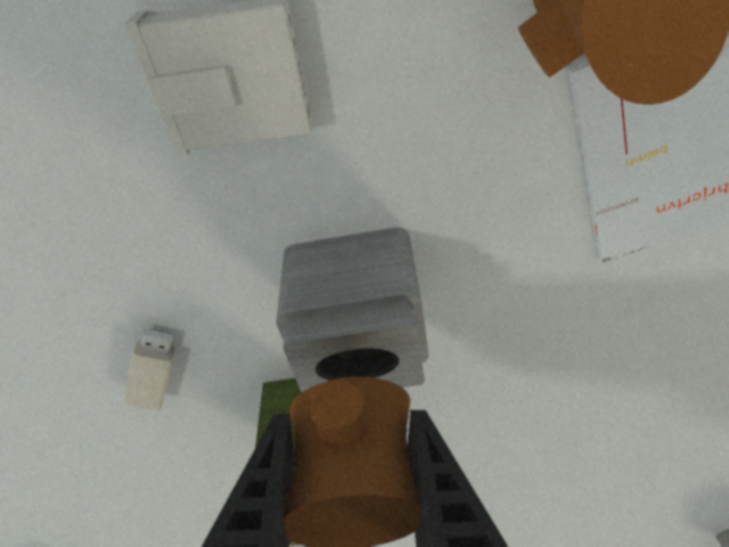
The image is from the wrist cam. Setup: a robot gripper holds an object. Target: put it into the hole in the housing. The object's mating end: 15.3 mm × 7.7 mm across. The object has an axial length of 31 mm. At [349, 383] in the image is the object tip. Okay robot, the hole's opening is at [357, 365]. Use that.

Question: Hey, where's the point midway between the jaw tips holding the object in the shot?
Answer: [350, 432]
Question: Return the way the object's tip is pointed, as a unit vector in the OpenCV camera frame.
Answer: [-0.04, -0.62, 0.79]
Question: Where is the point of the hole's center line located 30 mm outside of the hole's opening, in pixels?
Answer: [363, 500]
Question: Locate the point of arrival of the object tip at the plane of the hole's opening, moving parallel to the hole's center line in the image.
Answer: [349, 370]
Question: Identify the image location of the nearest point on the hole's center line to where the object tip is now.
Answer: [357, 378]
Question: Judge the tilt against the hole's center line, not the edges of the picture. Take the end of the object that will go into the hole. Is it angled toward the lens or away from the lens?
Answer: Away from the lens
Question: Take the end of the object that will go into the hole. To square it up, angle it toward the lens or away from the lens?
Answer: Toward the lens
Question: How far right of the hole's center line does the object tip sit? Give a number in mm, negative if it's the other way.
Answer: -2
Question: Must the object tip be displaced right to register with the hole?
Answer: Yes
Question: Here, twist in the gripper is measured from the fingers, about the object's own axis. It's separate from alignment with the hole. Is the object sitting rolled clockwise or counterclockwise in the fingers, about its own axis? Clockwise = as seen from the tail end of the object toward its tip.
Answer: Counterclockwise
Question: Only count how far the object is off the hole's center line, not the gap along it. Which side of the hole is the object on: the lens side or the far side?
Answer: the far side
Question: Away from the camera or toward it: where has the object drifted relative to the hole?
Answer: Away from it
